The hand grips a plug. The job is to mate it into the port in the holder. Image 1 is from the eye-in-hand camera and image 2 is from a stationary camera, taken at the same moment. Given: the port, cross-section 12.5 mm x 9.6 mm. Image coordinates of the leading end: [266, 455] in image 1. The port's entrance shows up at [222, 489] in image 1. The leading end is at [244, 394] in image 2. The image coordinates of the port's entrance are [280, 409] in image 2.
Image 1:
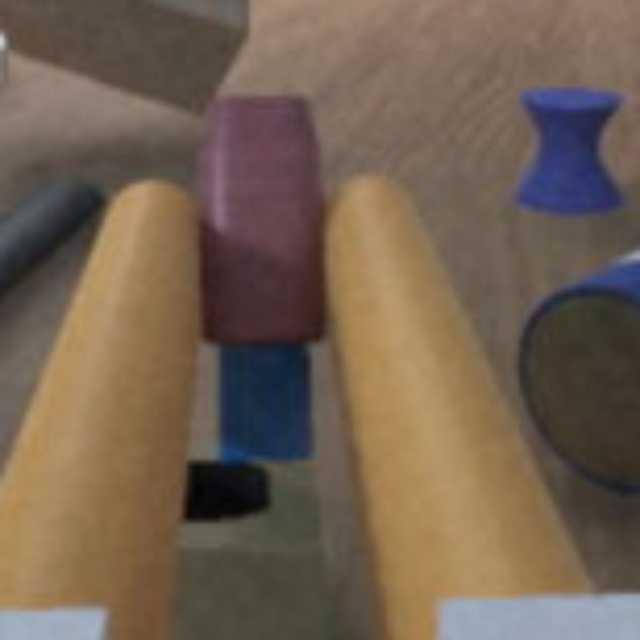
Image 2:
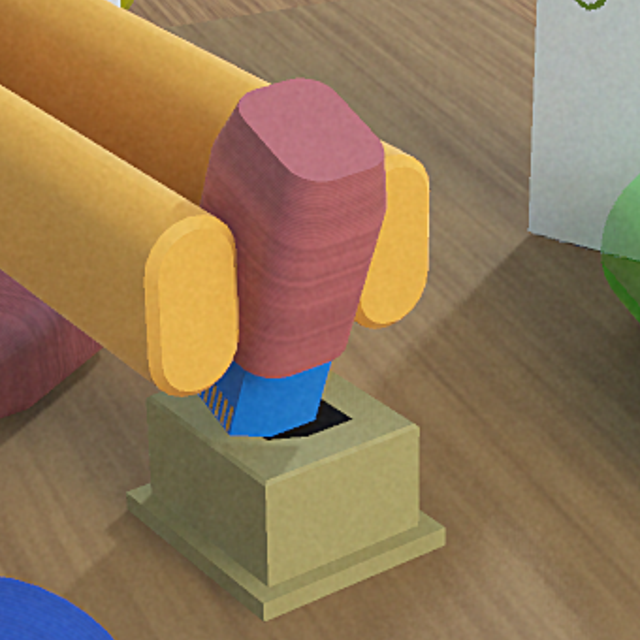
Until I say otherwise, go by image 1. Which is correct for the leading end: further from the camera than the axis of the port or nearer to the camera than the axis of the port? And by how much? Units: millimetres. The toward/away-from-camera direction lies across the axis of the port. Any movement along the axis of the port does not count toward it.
0.2 mm further
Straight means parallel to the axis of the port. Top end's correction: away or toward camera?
toward
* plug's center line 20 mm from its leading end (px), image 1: [262, 257]
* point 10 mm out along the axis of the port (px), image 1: [219, 397]
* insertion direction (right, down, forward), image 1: [0.03, 0.98, 0.21]
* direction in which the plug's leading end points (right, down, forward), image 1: [0.02, 0.99, -0.15]
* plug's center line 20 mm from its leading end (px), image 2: [279, 254]
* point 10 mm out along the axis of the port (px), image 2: [278, 324]
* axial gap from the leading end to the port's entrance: 3.4 mm
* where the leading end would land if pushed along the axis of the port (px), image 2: [245, 423]
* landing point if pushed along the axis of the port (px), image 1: [267, 486]
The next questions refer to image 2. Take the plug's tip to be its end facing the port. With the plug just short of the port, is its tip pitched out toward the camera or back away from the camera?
Back away from the camera
